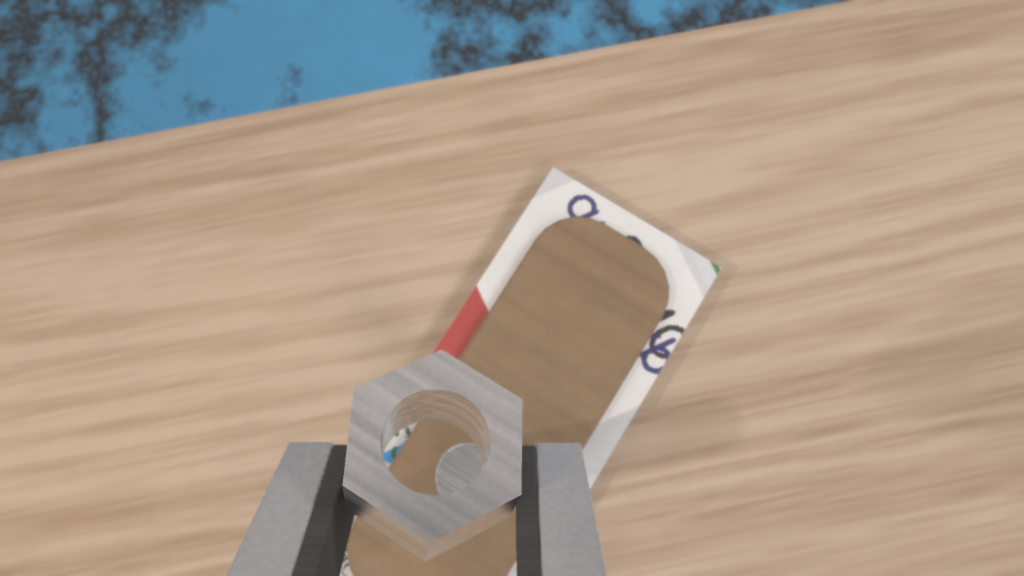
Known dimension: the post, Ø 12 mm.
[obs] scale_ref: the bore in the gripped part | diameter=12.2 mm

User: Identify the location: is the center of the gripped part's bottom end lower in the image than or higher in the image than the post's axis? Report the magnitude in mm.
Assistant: 2.5 mm higher
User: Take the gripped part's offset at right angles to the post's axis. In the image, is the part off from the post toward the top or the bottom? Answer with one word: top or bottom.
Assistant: top
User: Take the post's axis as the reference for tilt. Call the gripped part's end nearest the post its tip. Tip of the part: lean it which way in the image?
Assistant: Right
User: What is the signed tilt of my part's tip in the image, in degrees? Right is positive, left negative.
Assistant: -7.6°
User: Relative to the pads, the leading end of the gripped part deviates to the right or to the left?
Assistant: left
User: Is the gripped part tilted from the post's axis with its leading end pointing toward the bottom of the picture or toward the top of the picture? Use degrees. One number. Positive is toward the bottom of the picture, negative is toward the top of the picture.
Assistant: +18.2
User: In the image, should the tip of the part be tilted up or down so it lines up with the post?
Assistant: up
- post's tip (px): [467, 476]
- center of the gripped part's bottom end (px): [431, 467]
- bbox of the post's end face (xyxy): [435, 443, 500, 509]
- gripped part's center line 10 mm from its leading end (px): [435, 441]
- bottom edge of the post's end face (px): [467, 509]
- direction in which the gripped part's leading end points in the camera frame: [-0.13, 0.48, 0.87]
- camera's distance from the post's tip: 15.2 cm
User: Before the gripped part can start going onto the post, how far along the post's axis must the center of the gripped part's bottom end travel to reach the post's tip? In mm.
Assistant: Unclear from nearly end-on: probably 34 to 50 mm. A look from the side would settle it.
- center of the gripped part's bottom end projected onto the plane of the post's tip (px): [456, 461]
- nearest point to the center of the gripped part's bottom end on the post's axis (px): [447, 489]
